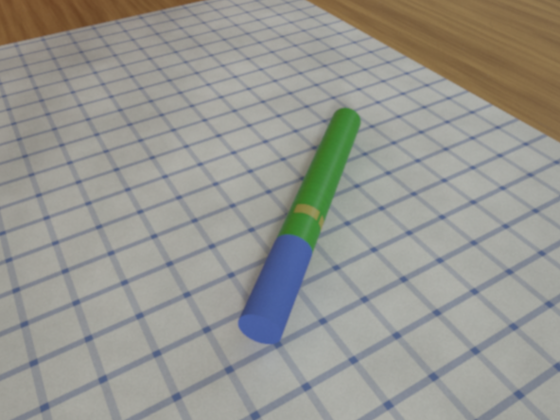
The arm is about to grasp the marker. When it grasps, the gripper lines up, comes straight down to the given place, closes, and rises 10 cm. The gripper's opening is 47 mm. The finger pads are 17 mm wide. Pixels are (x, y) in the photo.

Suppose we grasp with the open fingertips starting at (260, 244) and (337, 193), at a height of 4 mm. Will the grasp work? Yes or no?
No
